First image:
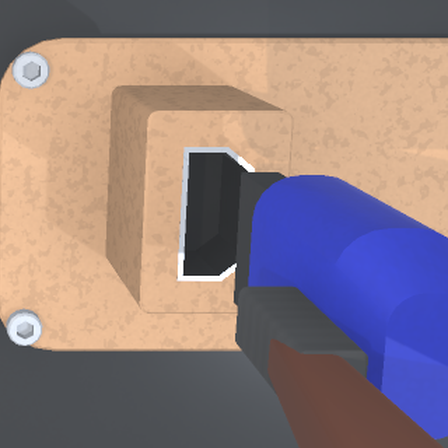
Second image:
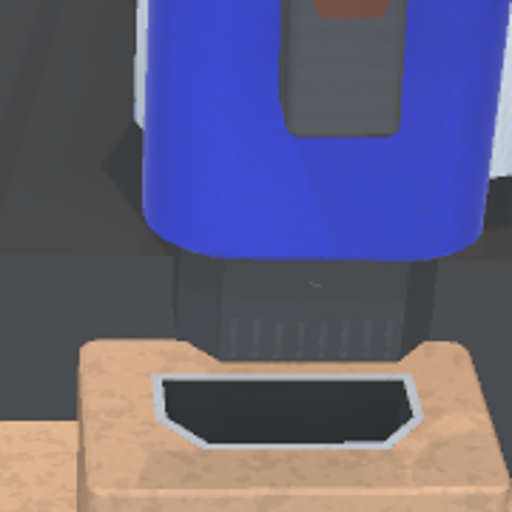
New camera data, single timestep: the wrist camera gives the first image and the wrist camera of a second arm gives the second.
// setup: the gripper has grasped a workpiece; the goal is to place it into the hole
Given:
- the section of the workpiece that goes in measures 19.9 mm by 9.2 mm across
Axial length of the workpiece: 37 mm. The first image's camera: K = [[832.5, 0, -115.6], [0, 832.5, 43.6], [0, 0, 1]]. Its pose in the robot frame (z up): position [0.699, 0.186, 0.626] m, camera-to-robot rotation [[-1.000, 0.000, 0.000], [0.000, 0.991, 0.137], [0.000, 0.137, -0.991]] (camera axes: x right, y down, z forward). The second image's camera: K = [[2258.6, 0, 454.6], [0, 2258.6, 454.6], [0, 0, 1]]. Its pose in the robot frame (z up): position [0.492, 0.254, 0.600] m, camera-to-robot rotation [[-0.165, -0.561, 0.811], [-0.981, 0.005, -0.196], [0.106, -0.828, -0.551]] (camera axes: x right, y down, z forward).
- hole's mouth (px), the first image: [216, 214]
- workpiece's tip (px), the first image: [267, 237]
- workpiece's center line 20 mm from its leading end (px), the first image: [341, 296]
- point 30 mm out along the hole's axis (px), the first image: [312, 297]
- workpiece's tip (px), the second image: [302, 333]
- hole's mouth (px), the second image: [289, 411]
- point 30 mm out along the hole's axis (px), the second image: [316, 74]
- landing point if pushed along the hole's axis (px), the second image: [294, 436]
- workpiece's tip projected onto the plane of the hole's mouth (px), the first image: [239, 214]

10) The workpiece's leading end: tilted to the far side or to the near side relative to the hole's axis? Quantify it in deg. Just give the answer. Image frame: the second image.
0°

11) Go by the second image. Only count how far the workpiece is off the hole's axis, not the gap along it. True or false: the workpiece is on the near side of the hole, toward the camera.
True

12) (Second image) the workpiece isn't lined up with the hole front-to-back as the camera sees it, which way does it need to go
back, away from the camera
